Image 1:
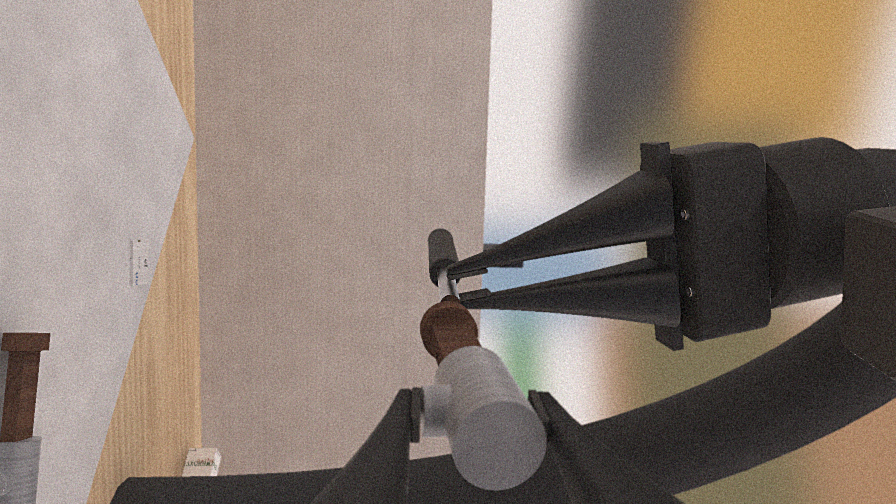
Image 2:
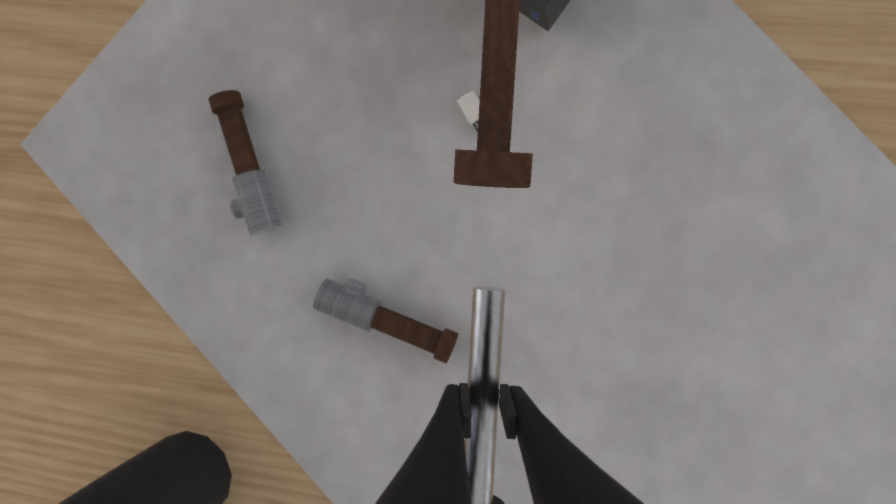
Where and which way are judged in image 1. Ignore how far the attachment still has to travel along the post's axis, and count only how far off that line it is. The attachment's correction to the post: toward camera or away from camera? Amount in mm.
Toward camera, 1 mm.

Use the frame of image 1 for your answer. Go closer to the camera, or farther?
Closer.

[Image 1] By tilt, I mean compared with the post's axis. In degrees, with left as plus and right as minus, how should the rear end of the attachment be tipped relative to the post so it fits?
+6°

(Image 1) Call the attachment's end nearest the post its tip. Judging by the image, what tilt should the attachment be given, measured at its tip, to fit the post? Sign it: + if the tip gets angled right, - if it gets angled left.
6°

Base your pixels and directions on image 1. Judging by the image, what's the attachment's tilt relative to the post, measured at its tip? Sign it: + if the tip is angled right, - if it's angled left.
-6°

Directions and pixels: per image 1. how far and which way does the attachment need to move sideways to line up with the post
2 mm right

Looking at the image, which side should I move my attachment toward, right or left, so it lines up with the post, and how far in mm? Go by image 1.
Right, 2 mm

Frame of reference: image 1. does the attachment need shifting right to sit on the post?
yes
